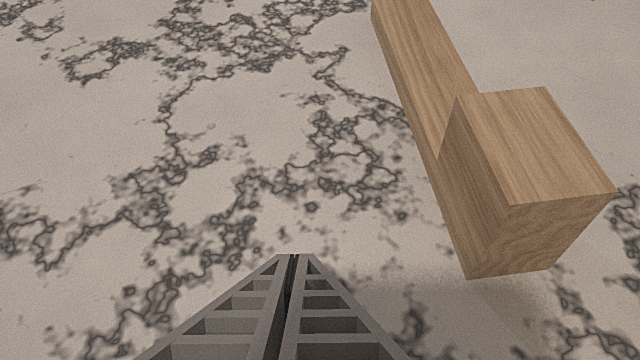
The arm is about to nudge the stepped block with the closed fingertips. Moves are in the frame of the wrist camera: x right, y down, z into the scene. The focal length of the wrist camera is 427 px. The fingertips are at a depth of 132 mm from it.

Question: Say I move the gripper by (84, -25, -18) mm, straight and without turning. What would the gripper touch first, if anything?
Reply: The stepped block
